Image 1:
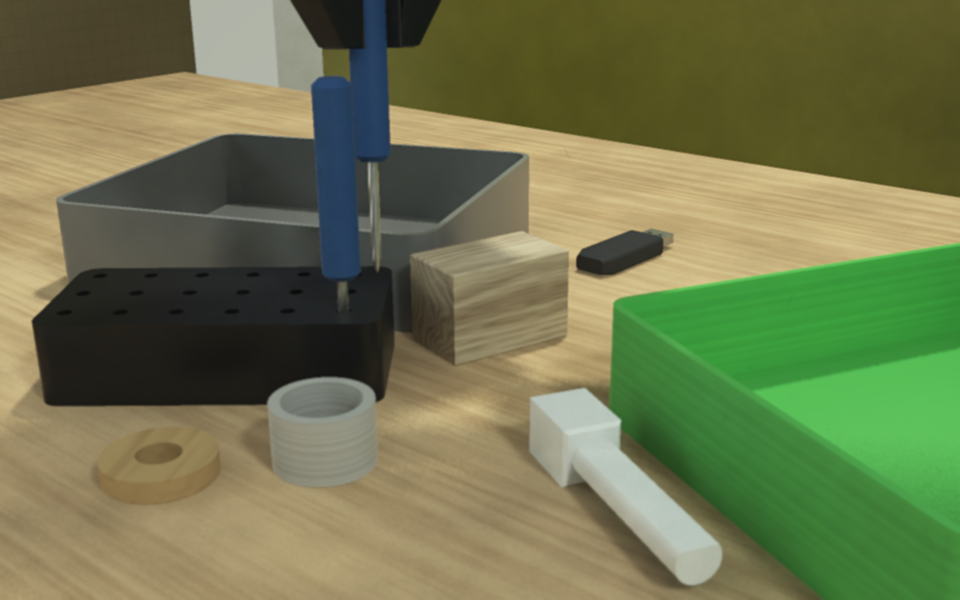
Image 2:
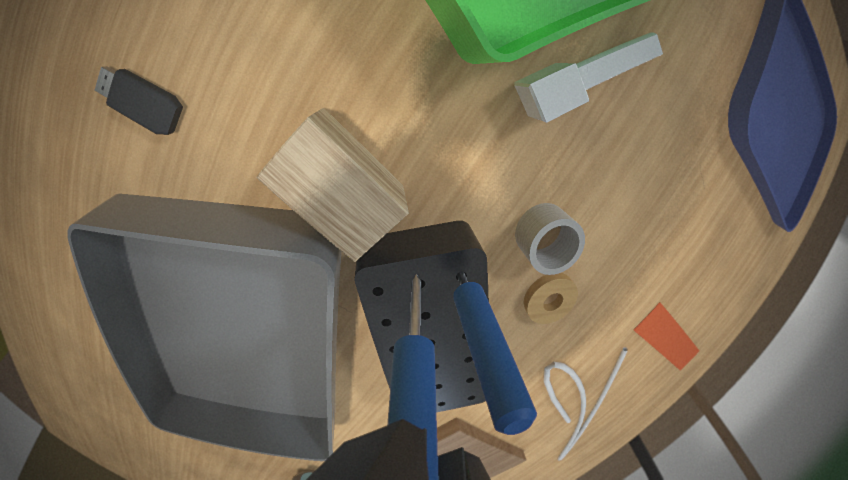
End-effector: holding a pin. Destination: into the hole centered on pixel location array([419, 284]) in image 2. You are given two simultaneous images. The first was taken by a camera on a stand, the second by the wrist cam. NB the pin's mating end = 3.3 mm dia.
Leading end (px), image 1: (377, 272)
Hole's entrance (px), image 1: (349, 291)
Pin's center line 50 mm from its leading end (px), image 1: (370, 114)
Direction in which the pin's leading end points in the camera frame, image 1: [0.02, 0.97, 0.23]
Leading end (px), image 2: (416, 274)
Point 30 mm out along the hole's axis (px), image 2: (429, 334)
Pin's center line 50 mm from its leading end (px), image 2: (413, 383)
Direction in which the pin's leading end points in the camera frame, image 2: [0.00, -0.49, 0.87]
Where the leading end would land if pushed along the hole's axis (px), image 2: (414, 265)
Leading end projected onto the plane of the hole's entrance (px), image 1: (378, 290)

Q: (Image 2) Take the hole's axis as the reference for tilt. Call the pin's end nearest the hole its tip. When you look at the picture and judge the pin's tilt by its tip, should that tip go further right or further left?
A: The tip should go further left.

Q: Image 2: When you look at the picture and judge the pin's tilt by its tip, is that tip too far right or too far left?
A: The tip is too far right.

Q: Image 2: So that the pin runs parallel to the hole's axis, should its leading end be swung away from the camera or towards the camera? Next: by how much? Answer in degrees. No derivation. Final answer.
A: Away, 1°

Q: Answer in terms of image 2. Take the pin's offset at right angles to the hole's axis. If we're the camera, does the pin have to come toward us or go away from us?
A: away from us

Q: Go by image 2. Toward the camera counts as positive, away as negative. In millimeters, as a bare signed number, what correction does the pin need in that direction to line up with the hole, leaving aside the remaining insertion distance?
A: -9

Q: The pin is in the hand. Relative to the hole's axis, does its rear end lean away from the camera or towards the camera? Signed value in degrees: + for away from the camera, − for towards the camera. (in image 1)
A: +7

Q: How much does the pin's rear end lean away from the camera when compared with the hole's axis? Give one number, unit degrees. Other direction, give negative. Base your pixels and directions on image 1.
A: +7
